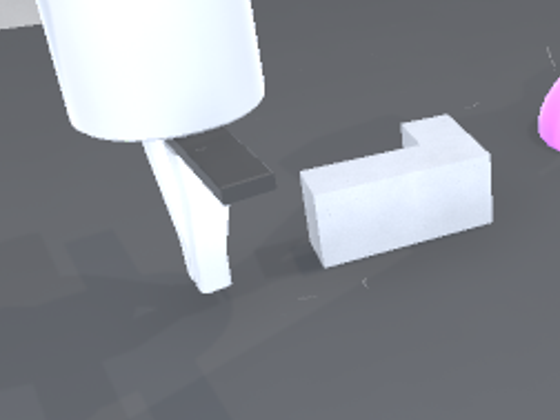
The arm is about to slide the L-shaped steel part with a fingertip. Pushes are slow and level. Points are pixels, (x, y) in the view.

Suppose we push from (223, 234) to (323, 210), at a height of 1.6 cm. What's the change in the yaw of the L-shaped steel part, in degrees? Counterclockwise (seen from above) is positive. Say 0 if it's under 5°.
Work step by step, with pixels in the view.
In the view, it goes mostly right.
The center of mass is at (409, 188).
The push's line passes through the center of mass.
Pushing right, through the center of mass, slides it with almost no turn.
Answer: 0
